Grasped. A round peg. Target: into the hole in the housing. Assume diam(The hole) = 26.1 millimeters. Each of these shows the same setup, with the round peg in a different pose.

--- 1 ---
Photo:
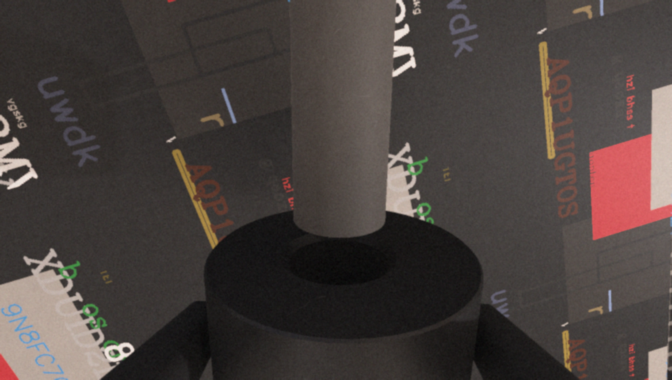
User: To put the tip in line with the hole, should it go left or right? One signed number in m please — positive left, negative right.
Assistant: 0.000

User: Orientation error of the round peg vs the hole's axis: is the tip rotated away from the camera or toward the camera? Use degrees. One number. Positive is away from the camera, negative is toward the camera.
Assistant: 0

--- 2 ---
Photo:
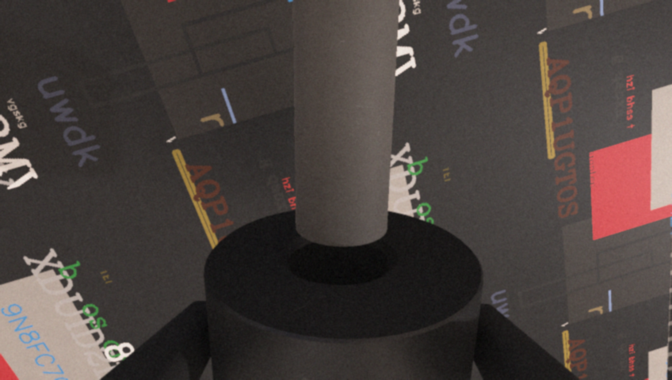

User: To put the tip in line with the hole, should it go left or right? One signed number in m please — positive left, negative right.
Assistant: 0.001

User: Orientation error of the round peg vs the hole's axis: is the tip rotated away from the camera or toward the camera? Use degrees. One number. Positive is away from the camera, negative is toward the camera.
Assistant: 0

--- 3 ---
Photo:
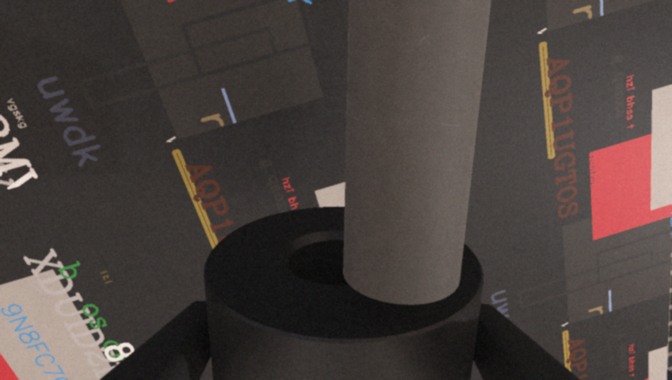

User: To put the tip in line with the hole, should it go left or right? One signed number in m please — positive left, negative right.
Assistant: 0.014

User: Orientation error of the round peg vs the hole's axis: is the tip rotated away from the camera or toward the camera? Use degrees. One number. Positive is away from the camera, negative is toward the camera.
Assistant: 0

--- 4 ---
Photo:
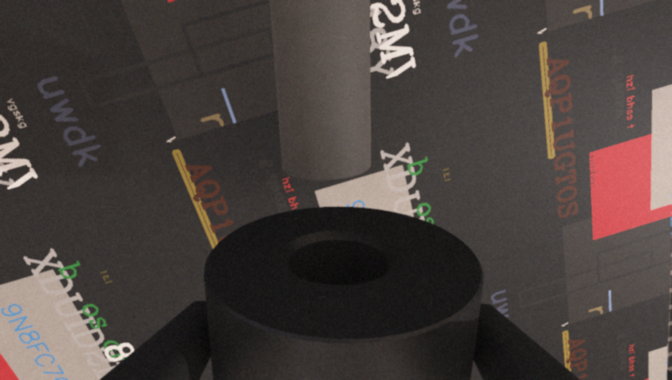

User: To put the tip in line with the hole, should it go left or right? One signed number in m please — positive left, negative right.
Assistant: -0.003

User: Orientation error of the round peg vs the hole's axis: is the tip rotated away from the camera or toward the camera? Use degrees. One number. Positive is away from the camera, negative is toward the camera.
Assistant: 1
